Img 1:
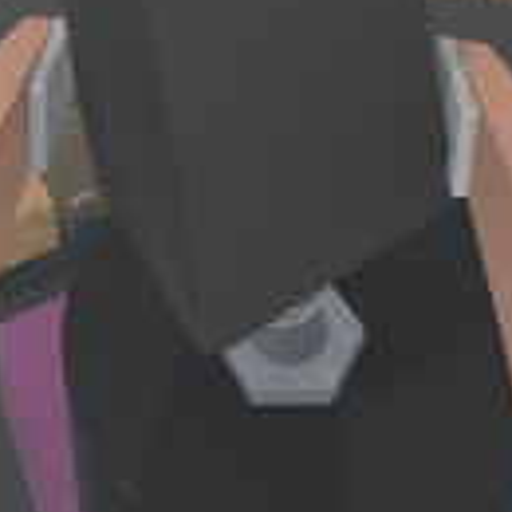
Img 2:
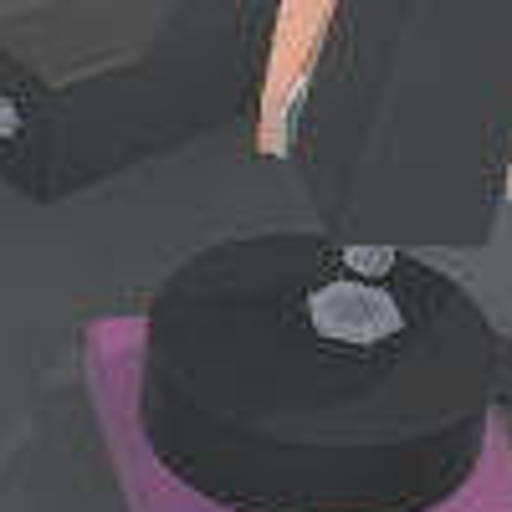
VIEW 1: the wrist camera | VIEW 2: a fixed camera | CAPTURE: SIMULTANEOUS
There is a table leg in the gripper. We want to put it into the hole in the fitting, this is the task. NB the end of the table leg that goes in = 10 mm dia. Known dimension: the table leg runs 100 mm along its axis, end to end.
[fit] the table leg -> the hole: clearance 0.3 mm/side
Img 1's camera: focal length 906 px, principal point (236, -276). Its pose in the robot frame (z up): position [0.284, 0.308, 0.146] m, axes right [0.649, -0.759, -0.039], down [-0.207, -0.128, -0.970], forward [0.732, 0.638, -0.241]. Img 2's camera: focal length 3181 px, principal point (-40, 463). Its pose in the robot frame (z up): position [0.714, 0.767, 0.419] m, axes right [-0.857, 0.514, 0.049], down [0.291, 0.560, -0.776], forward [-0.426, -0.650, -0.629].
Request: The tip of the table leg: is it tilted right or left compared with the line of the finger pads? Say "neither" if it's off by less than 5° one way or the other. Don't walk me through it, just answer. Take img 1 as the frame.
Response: Right
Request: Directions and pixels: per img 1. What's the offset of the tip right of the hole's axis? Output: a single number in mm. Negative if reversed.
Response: 0
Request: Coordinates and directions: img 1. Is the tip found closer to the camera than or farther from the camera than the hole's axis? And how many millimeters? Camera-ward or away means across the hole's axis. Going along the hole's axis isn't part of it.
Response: 4 mm closer
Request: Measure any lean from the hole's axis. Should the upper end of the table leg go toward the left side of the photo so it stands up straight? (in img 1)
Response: No
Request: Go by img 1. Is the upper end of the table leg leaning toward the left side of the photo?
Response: Yes
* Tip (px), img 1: (284, 295)
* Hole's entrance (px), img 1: (288, 328)
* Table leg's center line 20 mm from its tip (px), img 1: (261, 161)
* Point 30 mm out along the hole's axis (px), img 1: (282, 133)
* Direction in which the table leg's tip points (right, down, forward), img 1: [0.15, 0.96, 0.24]
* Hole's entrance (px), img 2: (354, 308)
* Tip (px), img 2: (367, 260)
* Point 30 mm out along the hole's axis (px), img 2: (373, 186)
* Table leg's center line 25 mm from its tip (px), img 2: (397, 161)
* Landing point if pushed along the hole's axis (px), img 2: (361, 298)
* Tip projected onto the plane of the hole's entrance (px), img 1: (286, 355)
